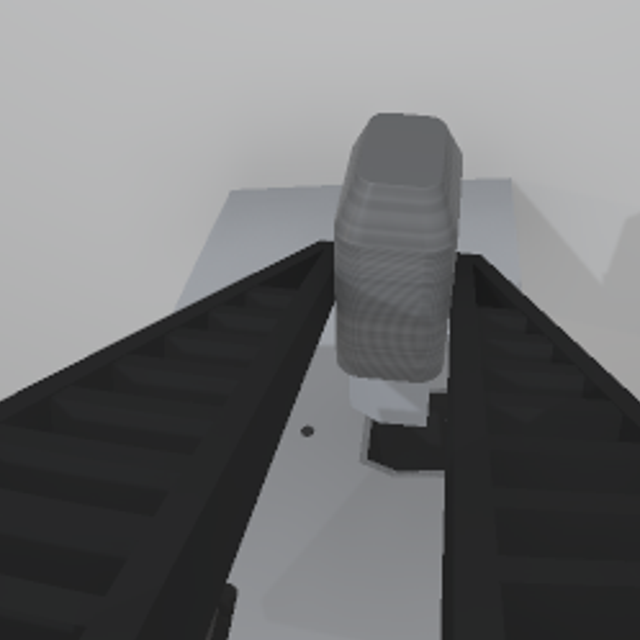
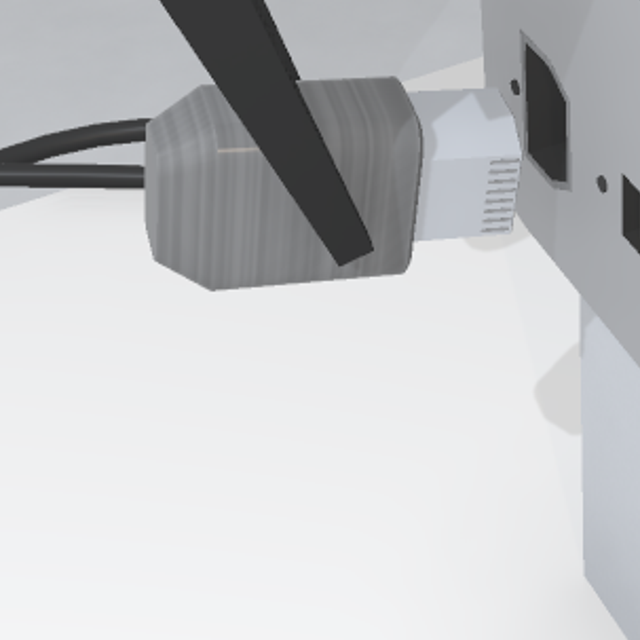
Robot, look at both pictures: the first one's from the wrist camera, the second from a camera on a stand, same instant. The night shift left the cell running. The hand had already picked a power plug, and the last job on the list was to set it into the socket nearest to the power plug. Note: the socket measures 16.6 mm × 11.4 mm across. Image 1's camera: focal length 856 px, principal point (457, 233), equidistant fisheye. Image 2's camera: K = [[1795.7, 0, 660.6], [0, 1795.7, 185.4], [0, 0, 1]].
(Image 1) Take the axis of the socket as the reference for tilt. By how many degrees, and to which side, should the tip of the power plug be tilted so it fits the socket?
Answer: 6° to the right
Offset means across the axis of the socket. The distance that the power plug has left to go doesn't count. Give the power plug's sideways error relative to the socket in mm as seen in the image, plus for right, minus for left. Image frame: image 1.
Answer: -1.4 mm
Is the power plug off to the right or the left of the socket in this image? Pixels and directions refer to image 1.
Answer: The left
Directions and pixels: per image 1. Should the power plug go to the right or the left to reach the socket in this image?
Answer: The right
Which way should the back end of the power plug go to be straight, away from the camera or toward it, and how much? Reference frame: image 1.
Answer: Away from the camera, 10 degrees.
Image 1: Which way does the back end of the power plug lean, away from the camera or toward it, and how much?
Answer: Toward the camera, 10 degrees.
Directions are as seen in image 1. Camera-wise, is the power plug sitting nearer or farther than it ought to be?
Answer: farther
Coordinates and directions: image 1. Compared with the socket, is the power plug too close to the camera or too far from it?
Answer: Too far
